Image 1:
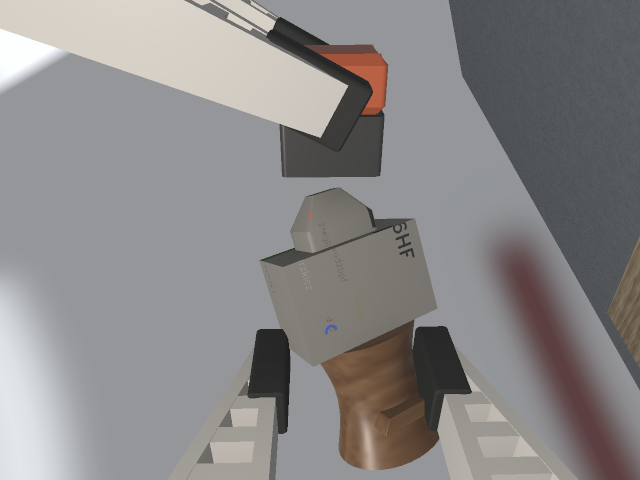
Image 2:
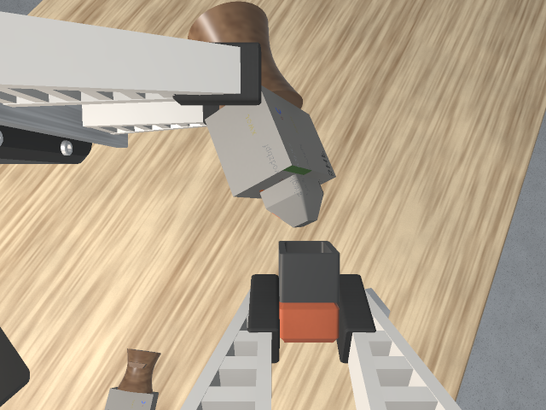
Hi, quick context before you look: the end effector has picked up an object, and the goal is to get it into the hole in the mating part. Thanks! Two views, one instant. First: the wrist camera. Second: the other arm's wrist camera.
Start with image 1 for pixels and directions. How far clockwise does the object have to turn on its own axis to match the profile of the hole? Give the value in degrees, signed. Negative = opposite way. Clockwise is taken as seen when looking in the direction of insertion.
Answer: -26
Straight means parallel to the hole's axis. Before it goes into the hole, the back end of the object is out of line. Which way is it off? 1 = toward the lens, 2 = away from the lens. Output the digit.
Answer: 1
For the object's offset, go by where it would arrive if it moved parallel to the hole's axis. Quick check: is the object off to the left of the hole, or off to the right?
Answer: It's off to the left.
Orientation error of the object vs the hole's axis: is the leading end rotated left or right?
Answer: Left
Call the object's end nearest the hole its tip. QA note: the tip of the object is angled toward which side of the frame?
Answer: Left
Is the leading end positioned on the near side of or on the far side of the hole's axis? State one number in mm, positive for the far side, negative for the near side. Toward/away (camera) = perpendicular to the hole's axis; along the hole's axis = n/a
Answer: -0.6
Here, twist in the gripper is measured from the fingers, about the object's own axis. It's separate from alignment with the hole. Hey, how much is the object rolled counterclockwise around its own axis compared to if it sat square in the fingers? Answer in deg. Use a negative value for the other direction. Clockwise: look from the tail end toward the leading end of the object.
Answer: -23
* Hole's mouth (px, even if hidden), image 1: (330, 163)
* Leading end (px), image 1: (322, 192)
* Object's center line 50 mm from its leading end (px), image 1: (376, 385)
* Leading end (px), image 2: (305, 223)
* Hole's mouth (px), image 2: (306, 246)
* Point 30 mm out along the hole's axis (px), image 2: (307, 139)
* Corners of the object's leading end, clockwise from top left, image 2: (292, 227), (308, 220), (317, 220), (302, 226)
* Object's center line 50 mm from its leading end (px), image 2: (243, 71)
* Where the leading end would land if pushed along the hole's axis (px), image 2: (305, 248)
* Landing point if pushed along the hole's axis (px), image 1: (322, 164)
